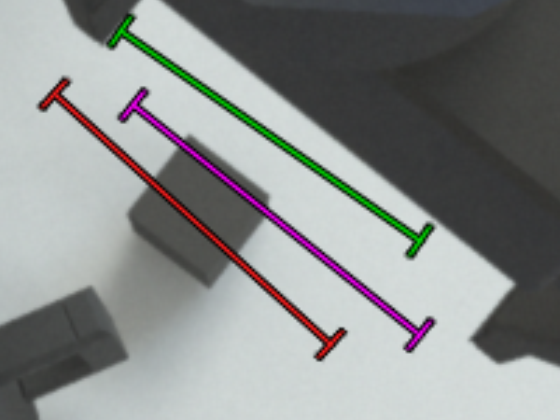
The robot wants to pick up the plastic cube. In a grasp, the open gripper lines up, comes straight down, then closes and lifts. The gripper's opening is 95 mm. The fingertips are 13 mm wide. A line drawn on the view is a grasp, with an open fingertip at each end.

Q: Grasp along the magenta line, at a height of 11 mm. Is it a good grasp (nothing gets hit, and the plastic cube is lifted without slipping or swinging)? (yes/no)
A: yes
